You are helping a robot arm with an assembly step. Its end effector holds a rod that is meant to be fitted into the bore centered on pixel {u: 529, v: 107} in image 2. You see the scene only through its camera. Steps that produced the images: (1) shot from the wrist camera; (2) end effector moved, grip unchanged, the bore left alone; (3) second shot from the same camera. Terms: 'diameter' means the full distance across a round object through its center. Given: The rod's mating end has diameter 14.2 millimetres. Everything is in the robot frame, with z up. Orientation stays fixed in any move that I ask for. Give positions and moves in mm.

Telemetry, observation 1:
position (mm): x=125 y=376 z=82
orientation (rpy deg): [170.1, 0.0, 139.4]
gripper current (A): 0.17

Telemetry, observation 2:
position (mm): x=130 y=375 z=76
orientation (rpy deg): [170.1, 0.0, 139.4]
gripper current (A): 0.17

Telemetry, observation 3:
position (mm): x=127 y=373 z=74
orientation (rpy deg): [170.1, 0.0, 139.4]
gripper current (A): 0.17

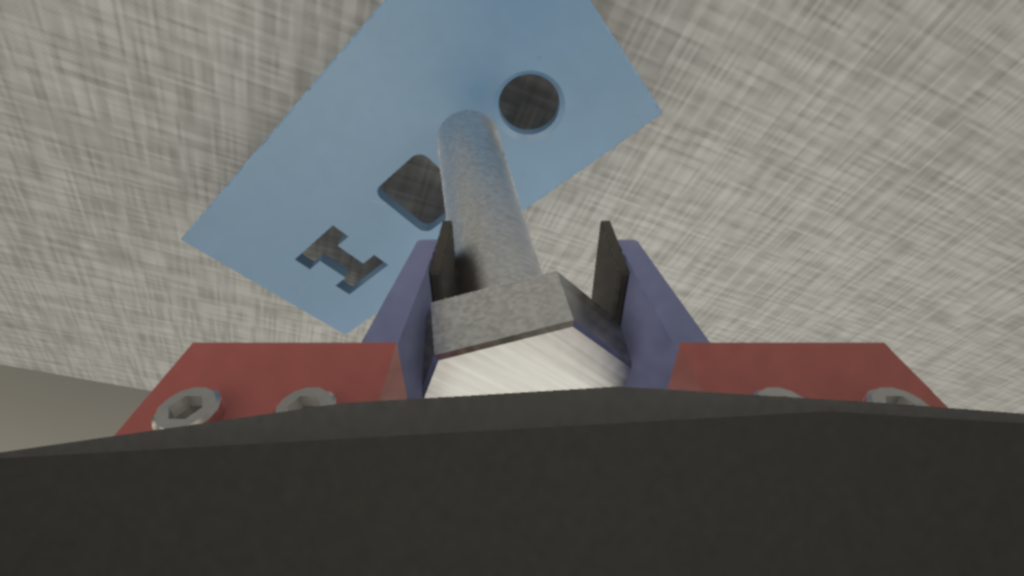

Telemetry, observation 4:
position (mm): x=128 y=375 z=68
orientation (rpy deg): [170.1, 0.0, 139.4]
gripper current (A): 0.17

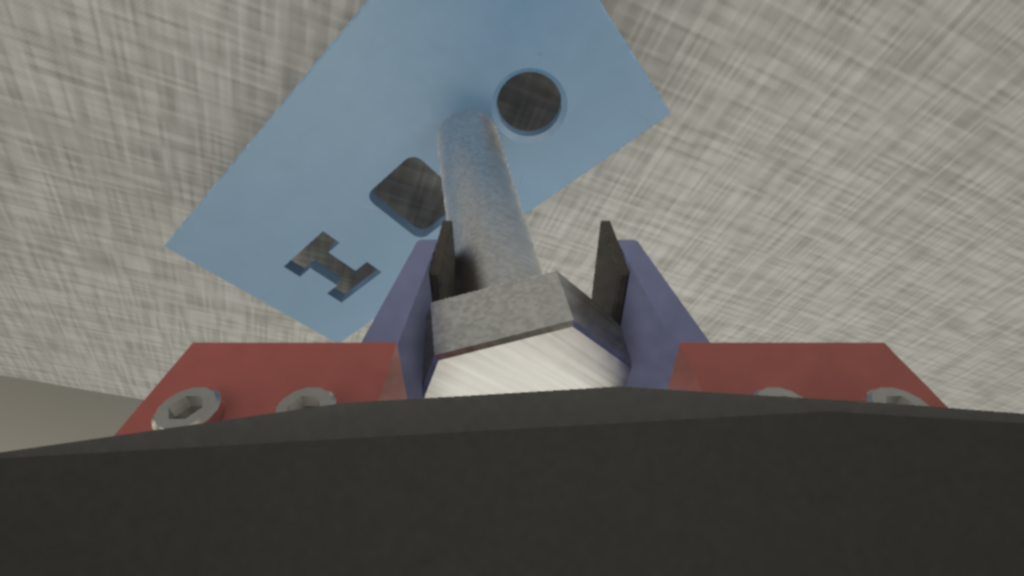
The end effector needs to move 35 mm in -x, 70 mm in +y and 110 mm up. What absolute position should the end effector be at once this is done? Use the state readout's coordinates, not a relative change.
x=93 y=445 z=178
